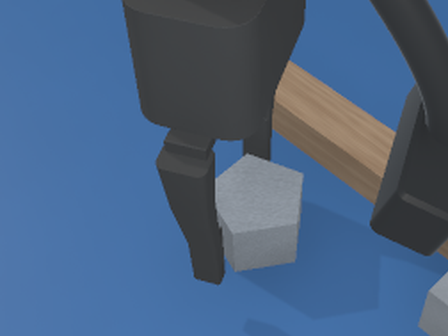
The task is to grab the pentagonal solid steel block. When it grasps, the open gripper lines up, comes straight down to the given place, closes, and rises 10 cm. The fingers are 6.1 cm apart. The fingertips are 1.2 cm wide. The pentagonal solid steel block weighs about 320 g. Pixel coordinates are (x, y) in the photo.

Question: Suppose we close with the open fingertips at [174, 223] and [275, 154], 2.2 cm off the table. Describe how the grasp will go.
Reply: It's held firmly, and lifts cleanly.
